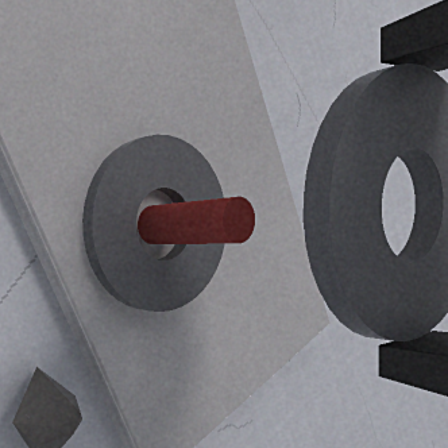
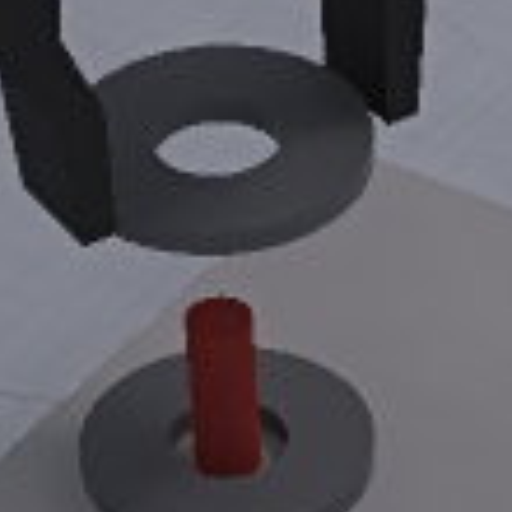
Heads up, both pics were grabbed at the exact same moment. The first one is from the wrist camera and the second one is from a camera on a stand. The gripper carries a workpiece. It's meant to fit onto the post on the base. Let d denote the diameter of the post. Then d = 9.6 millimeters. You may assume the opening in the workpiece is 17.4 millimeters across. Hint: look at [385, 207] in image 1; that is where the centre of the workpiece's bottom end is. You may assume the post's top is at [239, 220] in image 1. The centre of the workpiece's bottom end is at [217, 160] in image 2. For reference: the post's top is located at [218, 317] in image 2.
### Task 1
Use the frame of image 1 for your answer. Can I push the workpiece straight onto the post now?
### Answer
Yes. It's lined up and straight, so slide it straight on.
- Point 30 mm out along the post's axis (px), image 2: [206, 138]
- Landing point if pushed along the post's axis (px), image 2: [228, 321]
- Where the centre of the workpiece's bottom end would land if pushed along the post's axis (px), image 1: [244, 216]
